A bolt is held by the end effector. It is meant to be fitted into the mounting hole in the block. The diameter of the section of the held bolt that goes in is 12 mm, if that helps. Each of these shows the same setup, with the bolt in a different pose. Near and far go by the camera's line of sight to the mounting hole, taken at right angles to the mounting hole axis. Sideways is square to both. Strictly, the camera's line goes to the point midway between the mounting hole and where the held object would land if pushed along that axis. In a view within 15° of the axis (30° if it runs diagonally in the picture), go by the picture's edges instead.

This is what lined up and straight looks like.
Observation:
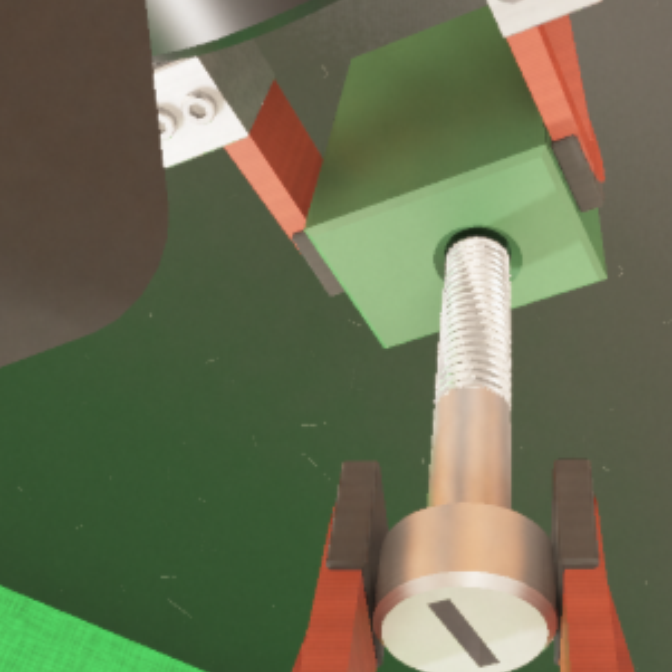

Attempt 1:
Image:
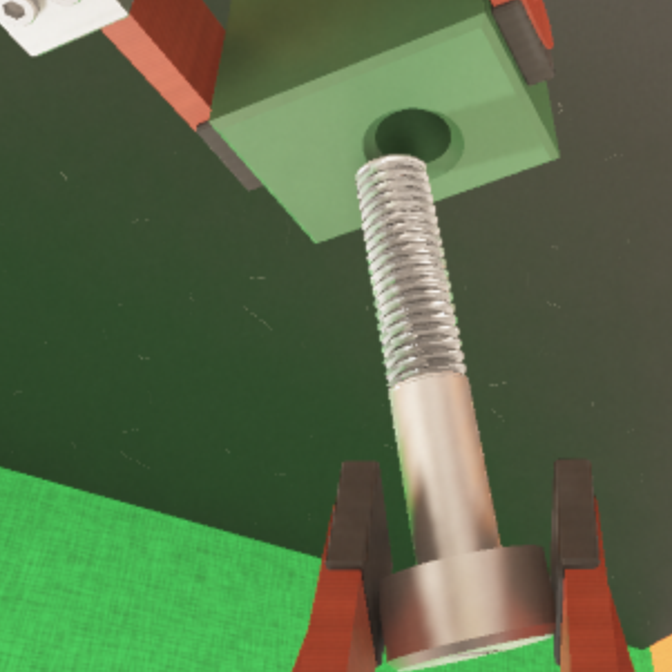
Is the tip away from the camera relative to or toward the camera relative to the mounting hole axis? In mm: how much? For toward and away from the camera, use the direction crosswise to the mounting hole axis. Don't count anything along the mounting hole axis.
away, 3.6 mm
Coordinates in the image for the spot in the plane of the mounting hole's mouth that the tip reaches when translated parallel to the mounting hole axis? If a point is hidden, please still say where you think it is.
(390, 162)

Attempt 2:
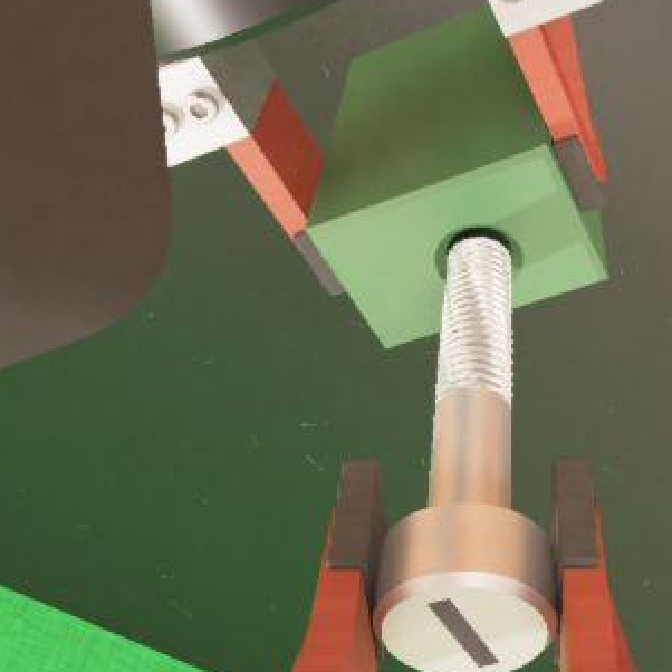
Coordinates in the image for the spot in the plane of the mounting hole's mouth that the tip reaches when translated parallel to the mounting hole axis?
(479, 260)

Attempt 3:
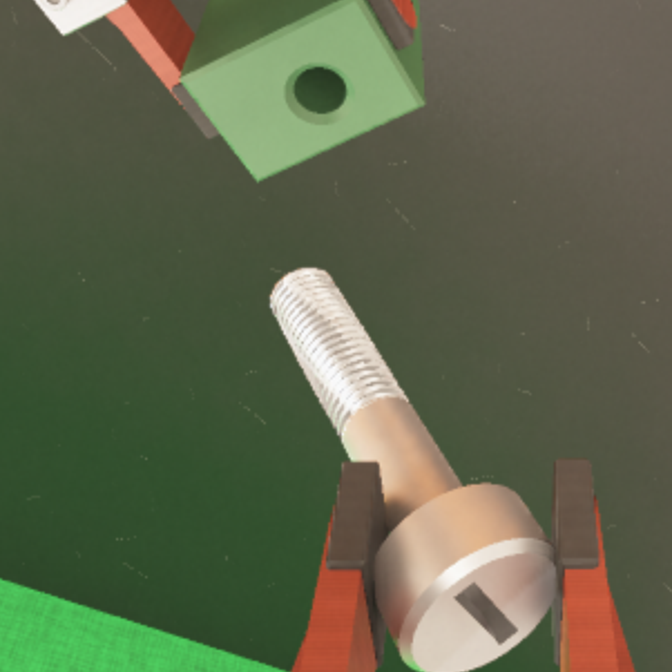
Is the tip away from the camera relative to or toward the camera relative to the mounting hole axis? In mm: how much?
away, 3.3 mm
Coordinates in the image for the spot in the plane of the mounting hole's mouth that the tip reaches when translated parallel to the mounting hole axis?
(323, 107)

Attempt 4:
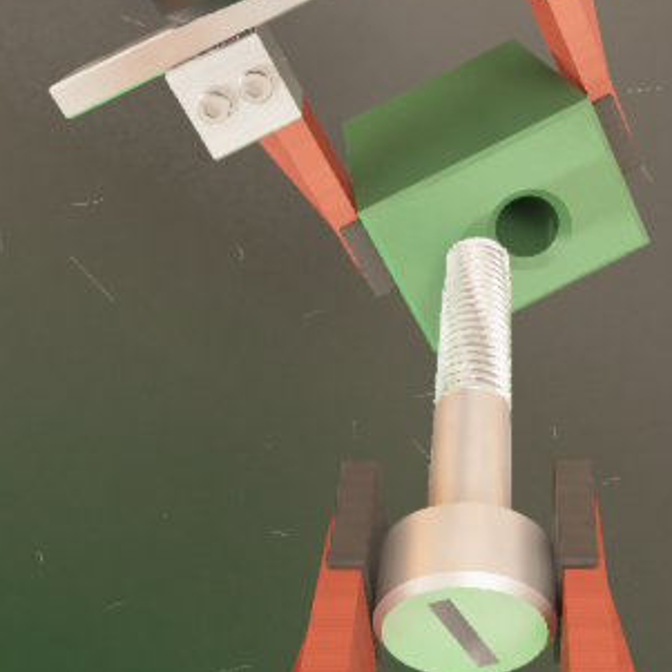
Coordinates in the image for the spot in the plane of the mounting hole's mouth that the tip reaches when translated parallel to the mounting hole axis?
(475, 255)

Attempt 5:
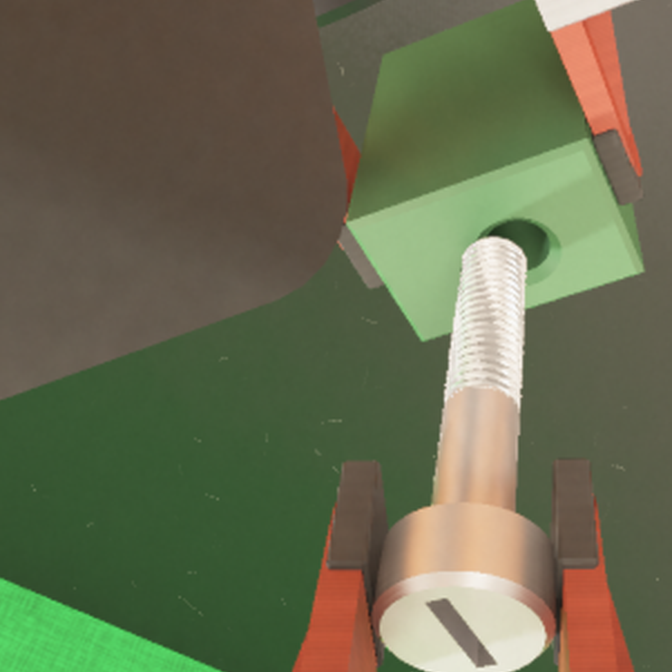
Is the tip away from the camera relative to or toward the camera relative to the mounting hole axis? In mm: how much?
0.0 mm
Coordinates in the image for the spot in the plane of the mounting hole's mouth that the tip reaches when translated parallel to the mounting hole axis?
(494, 253)

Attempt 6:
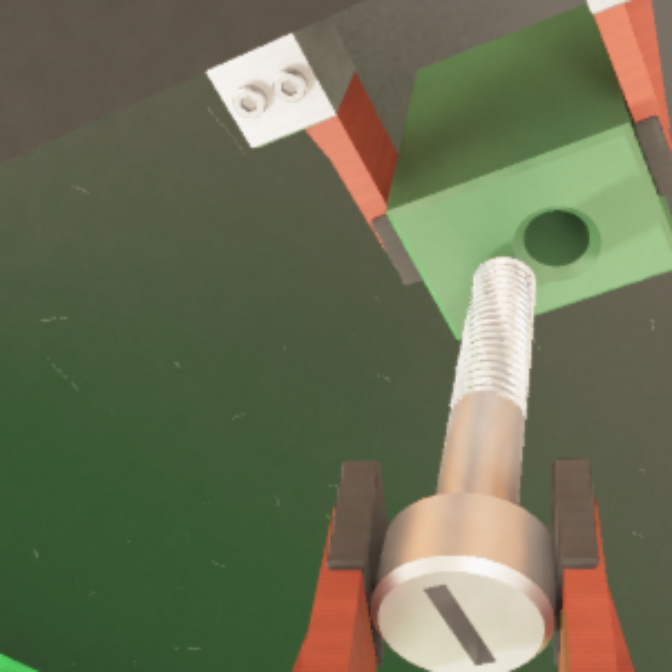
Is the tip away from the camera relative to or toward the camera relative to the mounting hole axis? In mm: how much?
away, 6.5 mm
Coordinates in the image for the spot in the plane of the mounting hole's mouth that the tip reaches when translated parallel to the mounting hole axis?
(504, 275)
